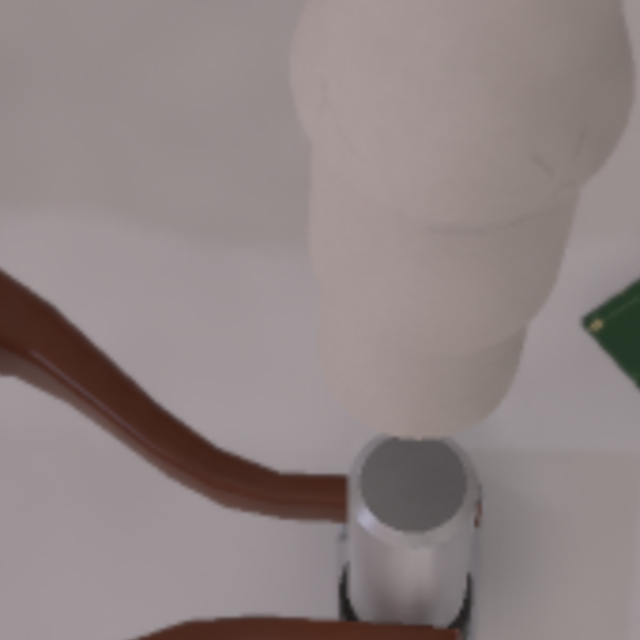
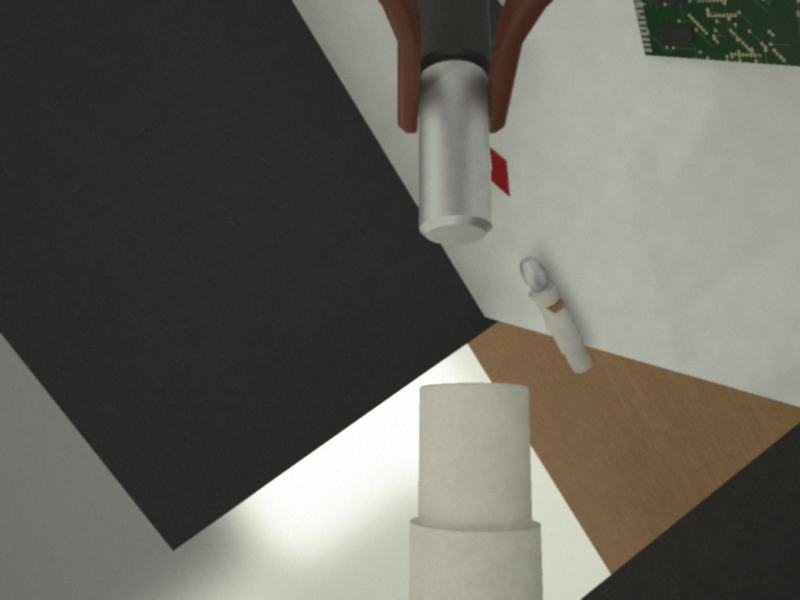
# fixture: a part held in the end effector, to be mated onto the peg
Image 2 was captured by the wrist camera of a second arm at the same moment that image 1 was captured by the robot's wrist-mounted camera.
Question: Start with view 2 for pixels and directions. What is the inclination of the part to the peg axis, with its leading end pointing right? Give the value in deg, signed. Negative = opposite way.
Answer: 1
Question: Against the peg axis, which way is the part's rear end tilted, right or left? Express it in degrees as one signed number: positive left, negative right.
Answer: 1
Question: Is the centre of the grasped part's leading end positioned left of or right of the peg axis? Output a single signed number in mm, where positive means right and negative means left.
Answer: 1.9
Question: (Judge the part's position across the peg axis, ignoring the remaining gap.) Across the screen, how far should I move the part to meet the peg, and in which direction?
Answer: 1.9 mm to the left
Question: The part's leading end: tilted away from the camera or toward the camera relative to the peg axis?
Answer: toward
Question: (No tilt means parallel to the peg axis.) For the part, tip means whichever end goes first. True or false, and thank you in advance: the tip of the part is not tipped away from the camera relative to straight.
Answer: True
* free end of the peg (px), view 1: (413, 482)
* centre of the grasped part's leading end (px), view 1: (418, 346)
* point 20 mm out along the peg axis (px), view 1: (420, 380)
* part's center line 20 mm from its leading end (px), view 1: (438, 221)
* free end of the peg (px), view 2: (455, 235)
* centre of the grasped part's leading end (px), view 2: (473, 386)
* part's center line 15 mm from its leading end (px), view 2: (474, 502)
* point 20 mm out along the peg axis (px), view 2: (459, 373)
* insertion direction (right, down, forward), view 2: [0.00, -0.97, 0.24]
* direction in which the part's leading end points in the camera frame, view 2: [0.01, -0.98, 0.20]
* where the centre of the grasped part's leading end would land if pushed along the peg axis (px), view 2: (469, 234)
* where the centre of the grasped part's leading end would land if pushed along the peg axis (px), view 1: (411, 460)
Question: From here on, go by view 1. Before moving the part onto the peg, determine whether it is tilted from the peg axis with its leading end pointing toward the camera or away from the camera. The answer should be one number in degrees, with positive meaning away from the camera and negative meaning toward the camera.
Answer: 1
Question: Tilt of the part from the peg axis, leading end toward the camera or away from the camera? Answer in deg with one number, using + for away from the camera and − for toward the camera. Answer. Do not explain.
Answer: 1
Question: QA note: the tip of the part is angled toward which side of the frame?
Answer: Left
